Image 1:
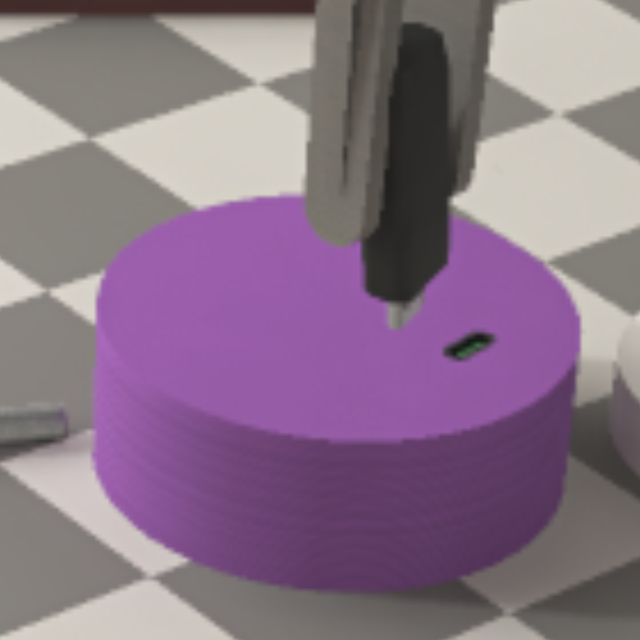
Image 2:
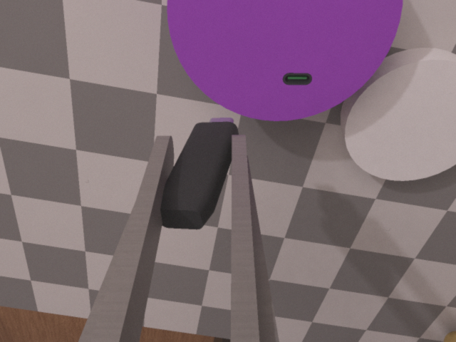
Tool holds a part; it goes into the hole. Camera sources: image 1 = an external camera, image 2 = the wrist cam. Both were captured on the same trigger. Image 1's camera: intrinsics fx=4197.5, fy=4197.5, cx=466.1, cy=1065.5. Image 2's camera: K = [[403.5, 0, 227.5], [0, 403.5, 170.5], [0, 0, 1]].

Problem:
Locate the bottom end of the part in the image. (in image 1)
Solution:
(406, 314)
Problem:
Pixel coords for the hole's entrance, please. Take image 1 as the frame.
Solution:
(469, 345)
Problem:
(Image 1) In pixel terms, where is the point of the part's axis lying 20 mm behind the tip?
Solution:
(405, 202)
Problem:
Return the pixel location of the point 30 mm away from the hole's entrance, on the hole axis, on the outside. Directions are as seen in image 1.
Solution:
(485, 169)
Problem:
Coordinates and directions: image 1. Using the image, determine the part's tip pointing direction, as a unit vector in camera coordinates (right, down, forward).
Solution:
[-0.01, 0.67, 0.74]
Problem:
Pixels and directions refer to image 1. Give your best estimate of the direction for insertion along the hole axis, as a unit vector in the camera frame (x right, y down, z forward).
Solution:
[-0.08, 0.76, 0.64]
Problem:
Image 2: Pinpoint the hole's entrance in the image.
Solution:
(297, 79)
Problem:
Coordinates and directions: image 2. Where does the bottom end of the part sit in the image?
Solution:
(221, 120)
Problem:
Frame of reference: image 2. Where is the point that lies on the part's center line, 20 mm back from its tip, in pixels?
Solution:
(206, 156)
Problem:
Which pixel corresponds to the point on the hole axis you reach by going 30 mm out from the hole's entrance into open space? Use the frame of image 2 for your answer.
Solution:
(304, 122)
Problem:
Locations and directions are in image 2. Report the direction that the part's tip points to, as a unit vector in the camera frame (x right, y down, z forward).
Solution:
[0.21, -0.62, 0.75]
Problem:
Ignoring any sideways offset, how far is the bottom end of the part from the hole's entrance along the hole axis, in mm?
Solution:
18 mm
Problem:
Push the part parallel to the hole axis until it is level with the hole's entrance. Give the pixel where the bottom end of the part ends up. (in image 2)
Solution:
(225, 95)
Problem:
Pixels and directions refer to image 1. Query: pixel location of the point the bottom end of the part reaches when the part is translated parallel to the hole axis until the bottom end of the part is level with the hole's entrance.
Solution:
(397, 423)
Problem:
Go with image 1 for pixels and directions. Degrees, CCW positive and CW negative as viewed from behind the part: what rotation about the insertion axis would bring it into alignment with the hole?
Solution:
-8.4°
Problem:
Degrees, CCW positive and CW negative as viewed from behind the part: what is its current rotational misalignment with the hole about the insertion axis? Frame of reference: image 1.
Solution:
8.4°
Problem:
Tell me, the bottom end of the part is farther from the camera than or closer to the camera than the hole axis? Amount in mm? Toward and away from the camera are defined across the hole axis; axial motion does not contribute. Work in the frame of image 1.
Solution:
25 mm closer
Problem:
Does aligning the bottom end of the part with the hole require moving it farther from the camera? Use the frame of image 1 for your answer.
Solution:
yes
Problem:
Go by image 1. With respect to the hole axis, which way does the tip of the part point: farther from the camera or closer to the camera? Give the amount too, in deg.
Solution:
8.3 degrees farther
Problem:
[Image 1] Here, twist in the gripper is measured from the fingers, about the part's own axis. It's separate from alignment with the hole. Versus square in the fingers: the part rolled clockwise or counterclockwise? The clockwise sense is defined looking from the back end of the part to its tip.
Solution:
counterclockwise
